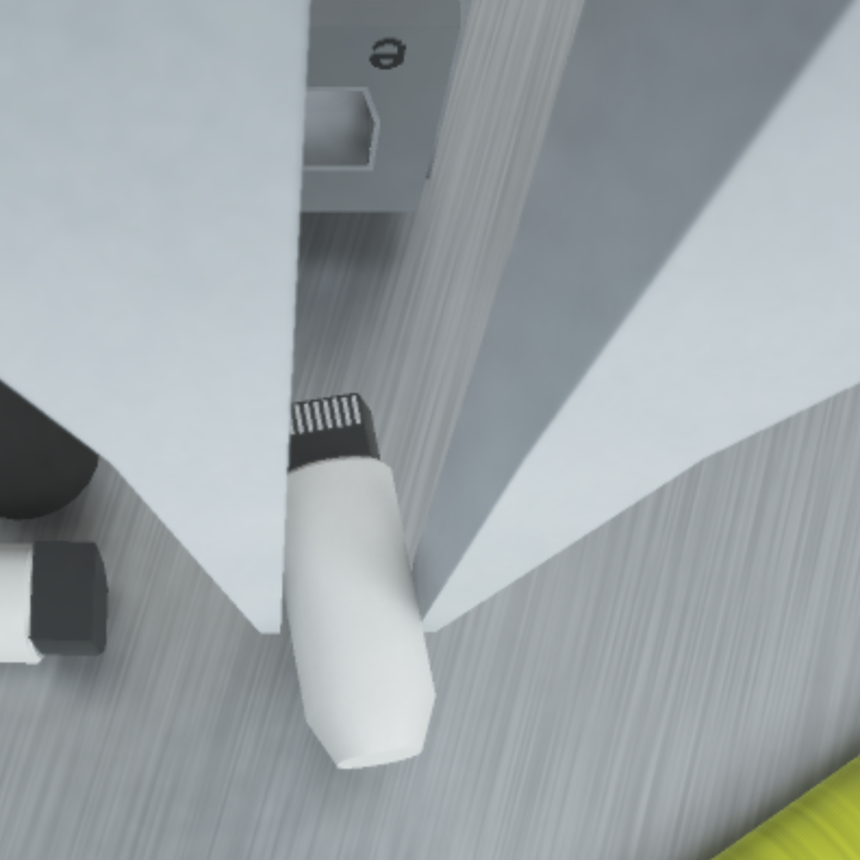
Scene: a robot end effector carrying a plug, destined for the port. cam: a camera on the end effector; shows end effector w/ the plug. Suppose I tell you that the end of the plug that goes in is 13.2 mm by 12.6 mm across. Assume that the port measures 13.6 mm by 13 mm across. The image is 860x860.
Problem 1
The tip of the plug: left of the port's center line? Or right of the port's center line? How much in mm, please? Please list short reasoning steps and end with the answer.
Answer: Tip at (317, 423), port at (320, 130)
Gap along the axis ≈ 39.9 mm
Pushed straight in, it lands at (314, 131)
Its miss has a component of 6.2 px left
Scale that way ≈ 7.8 px/mm
Offset = 6.2 / 7.8 = 0.8 mm
=> left, 0.8 mm
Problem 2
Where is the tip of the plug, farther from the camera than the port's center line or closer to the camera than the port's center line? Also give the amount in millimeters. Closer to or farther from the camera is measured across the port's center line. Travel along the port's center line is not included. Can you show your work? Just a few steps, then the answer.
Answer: Tip at (317, 423), port at (320, 130)
Gap along the axis ≈ 39.9 mm
Pushed straight in, it lands at (314, 131)
Its miss has a component of 0.4 px farther from the camera
Scale that way ≈ 5.74 px/mm
Offset = 0.4 / 5.74 = 0.1 mm
=> farther, 0.1 mm
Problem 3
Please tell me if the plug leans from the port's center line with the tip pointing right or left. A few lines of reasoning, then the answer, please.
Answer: Tip at (317, 423)
30 mm back along its center line: (360, 656)
If it were straight, that would be at (319, 659)
The difference has a component of 41.0 px right
At about 8.42 px/mm, that's 41.0 / 8.42 = 4.9 mm
Its rear end leans asin(4.9 / 30) = 9° that way, so its tip points left
=> left
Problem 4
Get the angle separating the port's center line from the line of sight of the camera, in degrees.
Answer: 51 degrees
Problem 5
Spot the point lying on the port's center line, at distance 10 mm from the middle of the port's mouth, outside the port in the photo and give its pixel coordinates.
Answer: (321, 201)
